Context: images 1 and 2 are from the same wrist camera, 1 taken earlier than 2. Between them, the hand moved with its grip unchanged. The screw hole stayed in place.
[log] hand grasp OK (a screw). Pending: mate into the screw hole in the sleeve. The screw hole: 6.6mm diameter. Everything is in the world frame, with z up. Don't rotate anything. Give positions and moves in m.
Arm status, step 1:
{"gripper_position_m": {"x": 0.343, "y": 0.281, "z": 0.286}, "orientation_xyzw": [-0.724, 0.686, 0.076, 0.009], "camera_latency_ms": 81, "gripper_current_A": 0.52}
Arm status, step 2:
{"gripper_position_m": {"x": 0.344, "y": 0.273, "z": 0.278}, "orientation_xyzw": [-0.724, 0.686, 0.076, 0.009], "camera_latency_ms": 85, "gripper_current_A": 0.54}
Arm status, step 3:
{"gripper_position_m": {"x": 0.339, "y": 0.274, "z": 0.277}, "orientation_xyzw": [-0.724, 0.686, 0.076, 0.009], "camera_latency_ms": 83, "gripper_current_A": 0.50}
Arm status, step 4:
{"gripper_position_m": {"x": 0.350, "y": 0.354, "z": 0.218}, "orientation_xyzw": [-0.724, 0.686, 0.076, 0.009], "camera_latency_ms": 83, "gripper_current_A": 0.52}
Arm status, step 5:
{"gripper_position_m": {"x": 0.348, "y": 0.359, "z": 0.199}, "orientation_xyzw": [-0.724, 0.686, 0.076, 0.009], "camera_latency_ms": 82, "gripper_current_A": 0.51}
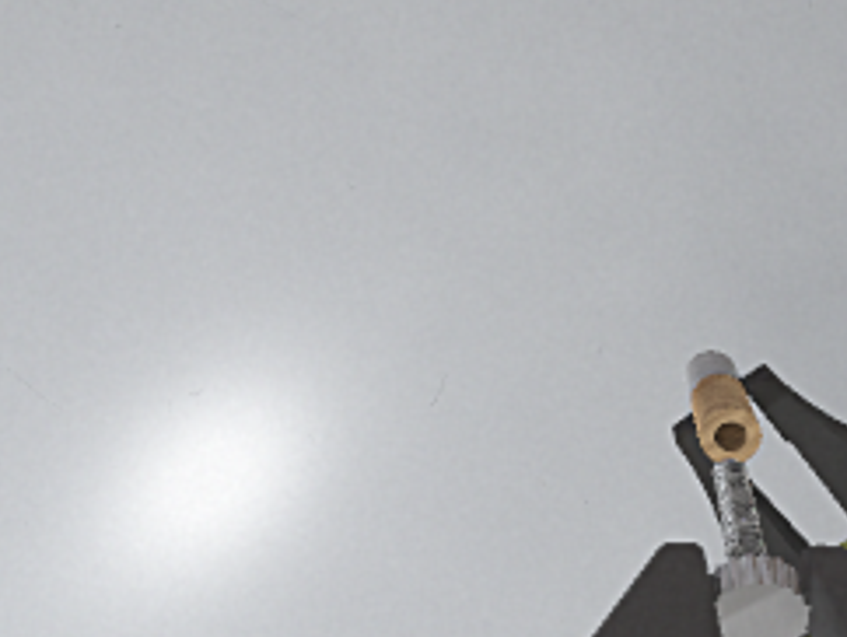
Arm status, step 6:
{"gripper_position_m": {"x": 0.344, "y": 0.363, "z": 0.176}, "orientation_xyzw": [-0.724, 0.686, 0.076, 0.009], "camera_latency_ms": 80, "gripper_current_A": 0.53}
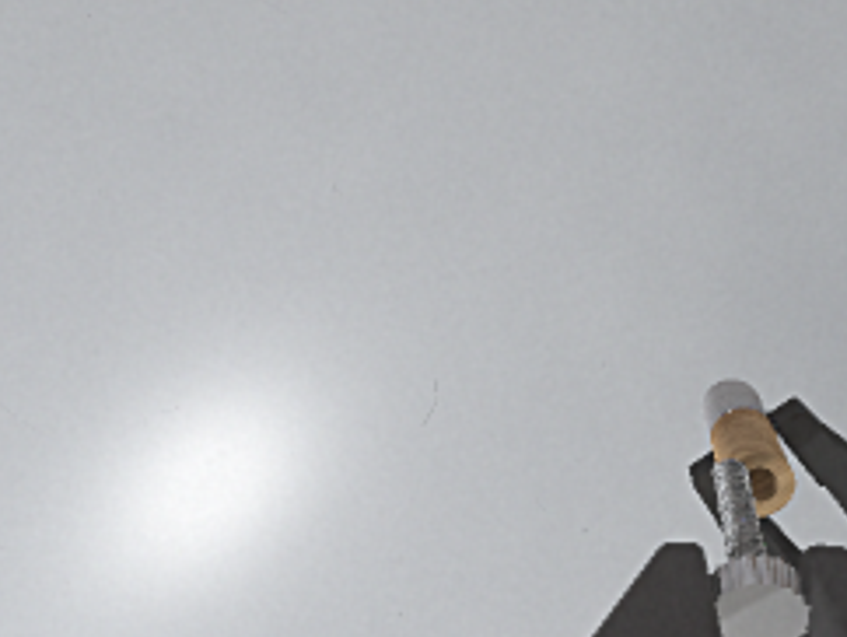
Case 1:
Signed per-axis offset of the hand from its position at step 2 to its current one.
{"x": 0.000, "y": 0.090, "z": -0.102}
